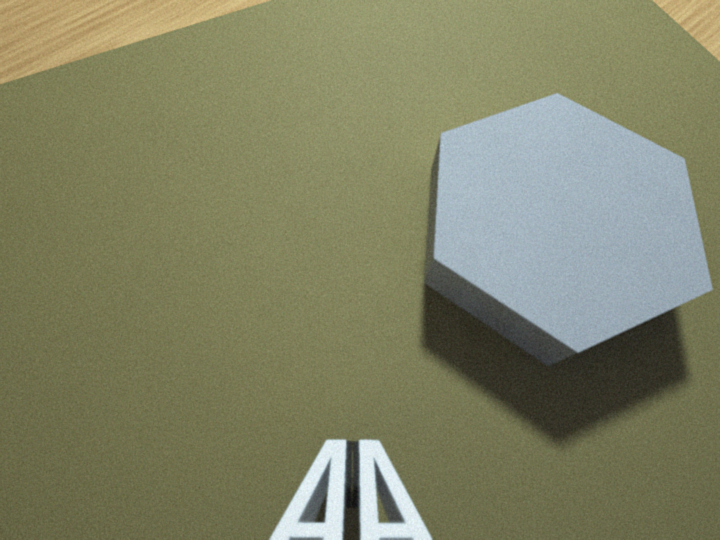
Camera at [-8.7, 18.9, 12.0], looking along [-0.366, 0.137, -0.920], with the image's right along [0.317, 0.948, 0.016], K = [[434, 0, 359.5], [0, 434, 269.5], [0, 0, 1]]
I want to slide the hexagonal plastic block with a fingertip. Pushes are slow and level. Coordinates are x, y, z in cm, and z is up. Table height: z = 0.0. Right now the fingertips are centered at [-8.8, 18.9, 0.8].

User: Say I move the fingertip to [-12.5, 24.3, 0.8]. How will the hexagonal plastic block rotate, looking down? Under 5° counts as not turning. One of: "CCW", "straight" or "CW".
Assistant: CW
